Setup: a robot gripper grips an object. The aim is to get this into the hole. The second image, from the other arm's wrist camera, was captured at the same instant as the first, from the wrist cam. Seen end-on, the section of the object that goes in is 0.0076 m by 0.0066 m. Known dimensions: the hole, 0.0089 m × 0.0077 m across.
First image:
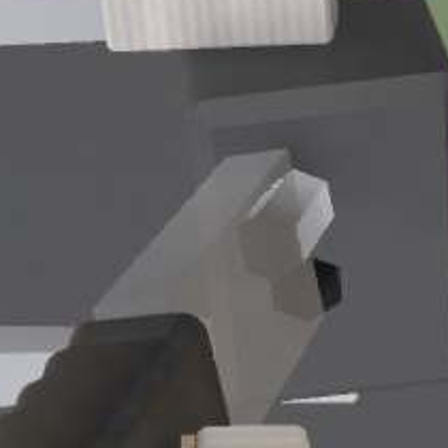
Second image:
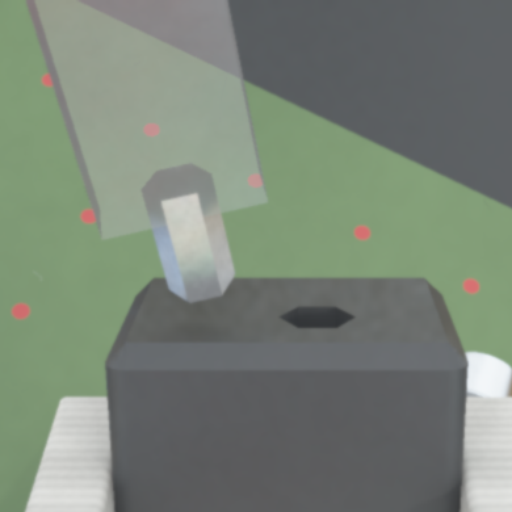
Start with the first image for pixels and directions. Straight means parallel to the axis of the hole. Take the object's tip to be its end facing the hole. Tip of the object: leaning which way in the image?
Right
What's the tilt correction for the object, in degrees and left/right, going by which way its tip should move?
18° left
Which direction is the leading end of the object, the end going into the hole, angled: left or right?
right
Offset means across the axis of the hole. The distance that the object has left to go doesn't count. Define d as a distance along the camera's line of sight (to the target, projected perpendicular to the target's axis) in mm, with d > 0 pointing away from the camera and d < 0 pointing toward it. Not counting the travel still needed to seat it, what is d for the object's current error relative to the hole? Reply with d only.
-12.9
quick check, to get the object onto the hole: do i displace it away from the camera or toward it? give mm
away from the camera, 12.9 mm
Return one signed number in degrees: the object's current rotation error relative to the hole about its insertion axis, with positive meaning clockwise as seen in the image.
-9
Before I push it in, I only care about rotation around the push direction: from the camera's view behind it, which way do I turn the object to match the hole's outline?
Clockwise
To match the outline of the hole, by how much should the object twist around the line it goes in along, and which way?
Clockwise, 9°.
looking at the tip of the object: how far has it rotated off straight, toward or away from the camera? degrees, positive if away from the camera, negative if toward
+11°
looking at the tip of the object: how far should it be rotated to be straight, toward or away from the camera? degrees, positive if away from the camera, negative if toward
-11°
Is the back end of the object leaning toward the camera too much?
Yes
